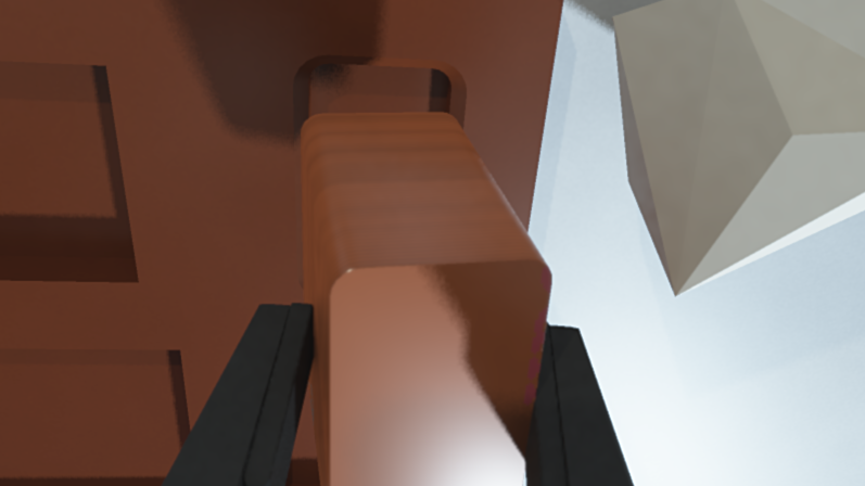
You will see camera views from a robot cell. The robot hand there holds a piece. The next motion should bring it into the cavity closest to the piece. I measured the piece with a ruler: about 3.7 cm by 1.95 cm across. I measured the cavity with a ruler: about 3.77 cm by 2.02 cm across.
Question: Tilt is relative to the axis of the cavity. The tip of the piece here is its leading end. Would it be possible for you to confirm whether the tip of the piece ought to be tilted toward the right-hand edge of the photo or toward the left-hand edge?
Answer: It ought to be tilted toward the right-hand edge.
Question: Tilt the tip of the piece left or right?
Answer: Right
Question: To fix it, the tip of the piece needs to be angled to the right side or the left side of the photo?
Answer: It needs to be angled to the right side.
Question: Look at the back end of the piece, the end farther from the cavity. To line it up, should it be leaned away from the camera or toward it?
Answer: Away
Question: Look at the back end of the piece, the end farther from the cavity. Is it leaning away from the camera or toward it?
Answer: Toward it
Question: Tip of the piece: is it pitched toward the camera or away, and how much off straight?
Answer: Away, 4.0°
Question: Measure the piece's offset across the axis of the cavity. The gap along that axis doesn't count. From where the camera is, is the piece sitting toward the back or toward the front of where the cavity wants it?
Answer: front
